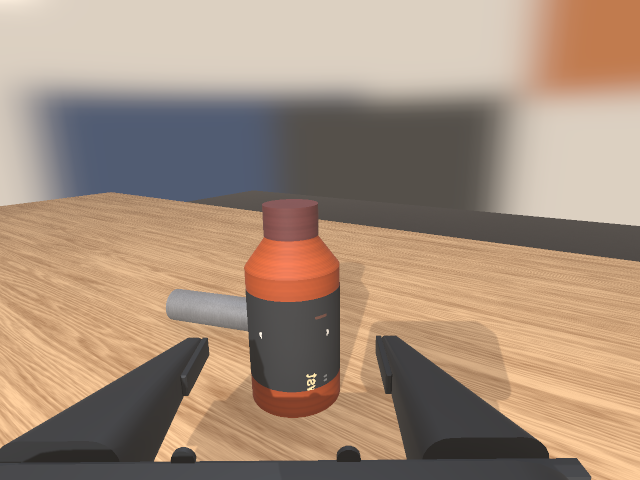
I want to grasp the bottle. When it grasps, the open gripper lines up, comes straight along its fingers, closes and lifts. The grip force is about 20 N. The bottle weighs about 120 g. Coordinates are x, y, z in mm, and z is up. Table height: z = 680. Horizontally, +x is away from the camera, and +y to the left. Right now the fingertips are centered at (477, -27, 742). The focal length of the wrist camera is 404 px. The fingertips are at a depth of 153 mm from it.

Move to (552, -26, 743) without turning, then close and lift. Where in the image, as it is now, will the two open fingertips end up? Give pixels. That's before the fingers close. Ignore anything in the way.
(243, 275) and (356, 273)

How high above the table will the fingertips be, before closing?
63 mm

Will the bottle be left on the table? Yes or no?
No

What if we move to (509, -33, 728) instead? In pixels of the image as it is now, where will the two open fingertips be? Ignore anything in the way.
(244, 338) and (380, 336)

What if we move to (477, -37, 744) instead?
(236, 340) and (403, 338)

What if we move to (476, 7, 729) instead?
(124, 377) and (287, 376)

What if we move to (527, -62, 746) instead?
(307, 287) and (434, 286)
